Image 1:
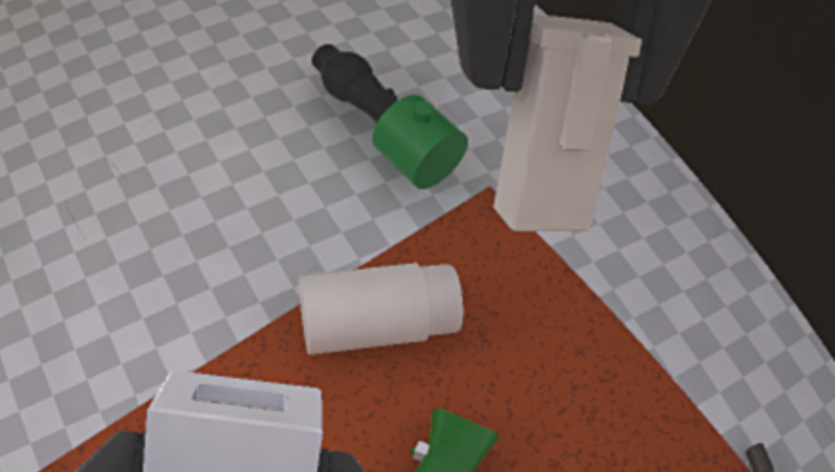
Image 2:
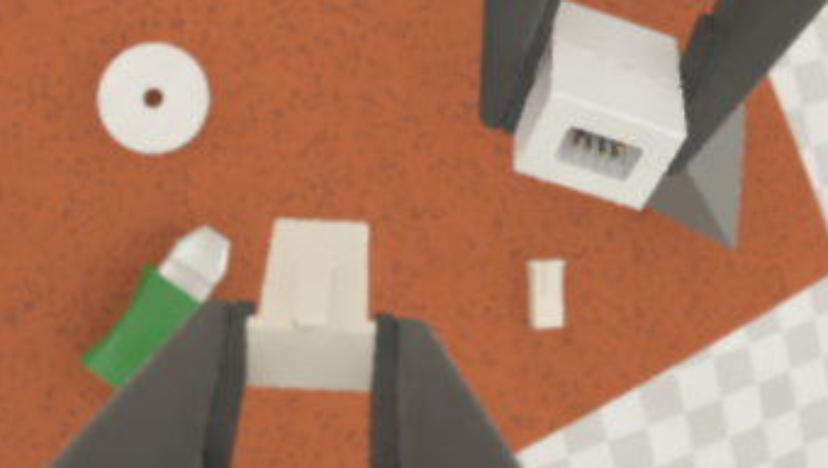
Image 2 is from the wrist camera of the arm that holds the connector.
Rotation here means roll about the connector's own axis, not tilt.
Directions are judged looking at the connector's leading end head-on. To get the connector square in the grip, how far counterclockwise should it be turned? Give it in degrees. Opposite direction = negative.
+3

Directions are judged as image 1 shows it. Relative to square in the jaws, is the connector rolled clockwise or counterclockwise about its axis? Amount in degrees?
Counterclockwise, 3°
